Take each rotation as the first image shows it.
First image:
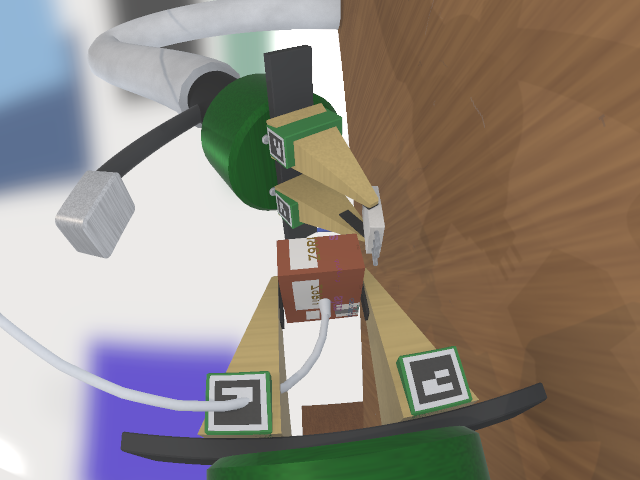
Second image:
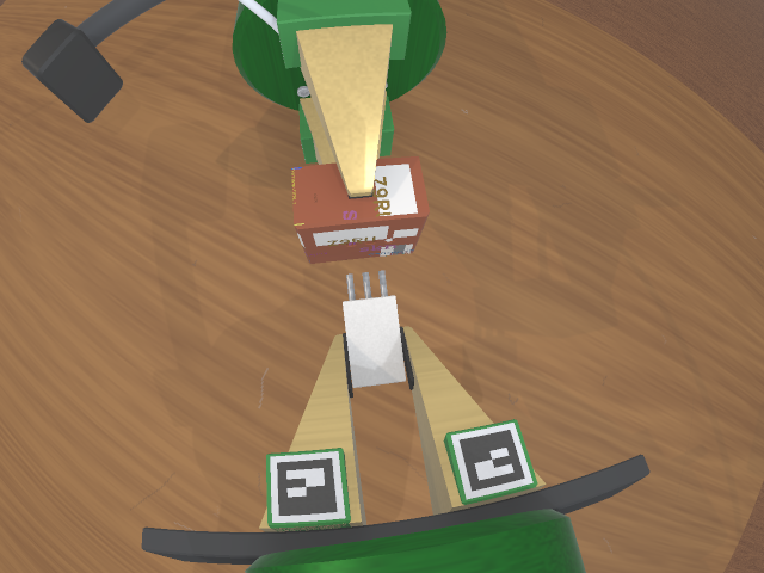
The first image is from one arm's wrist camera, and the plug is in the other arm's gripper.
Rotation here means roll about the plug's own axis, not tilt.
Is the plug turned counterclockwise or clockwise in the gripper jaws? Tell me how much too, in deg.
0°
